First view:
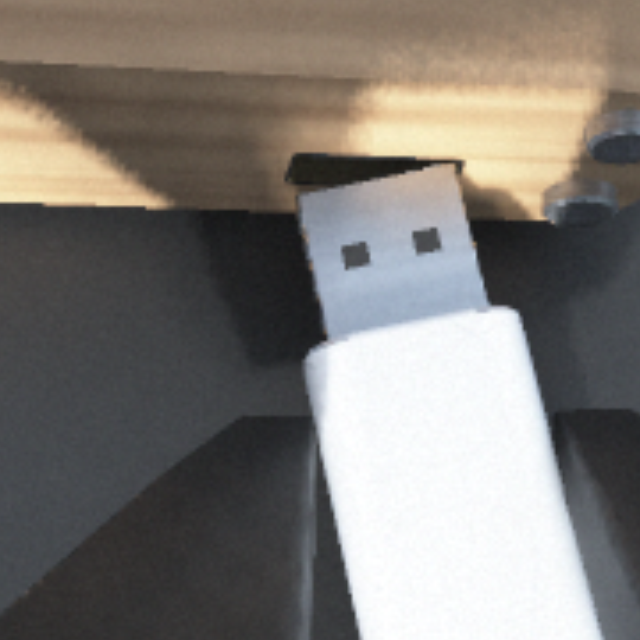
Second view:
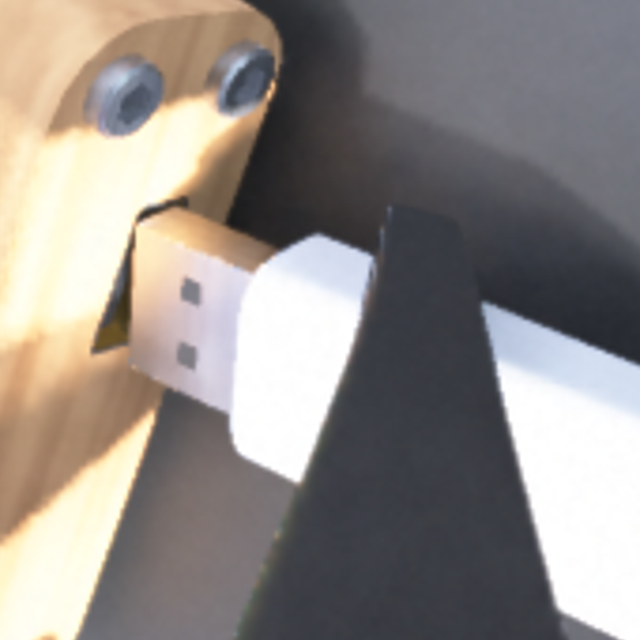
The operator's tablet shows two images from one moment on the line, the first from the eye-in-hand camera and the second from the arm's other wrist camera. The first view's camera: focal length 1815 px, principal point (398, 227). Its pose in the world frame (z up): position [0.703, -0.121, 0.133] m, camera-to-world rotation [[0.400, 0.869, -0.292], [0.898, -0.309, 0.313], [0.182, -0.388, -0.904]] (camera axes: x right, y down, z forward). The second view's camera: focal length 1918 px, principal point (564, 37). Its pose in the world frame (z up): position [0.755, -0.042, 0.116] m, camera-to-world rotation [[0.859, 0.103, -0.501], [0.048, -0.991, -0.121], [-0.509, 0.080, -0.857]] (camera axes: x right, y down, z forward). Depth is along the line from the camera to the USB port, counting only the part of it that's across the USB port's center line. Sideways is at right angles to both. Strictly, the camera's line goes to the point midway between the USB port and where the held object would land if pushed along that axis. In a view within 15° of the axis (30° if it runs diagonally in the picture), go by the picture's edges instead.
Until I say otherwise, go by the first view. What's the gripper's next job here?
Tilt the held USB plug's rear end 10° left and 4° toward the camera, pivoting on its tip. Turn it 9° clockwise, as seen from its rear end. Then guide it straight in.
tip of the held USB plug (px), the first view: (374, 187)
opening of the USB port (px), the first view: (374, 171)
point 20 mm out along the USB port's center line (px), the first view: (384, 427)
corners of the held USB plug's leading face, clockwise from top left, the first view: (294, 192), (453, 160), (450, 181), (296, 213)
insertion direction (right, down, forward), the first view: [-0.04, -0.92, 0.39]
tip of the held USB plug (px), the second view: (150, 285)
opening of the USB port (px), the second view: (138, 275)
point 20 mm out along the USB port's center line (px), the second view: (335, 422)
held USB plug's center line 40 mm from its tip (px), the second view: (617, 494)
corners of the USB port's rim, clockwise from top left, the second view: (140, 209), (186, 199), (137, 338), (91, 352)
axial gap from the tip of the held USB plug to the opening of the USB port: 1.3 mm
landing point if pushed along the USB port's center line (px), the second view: (138, 276)
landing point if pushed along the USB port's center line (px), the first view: (373, 171)
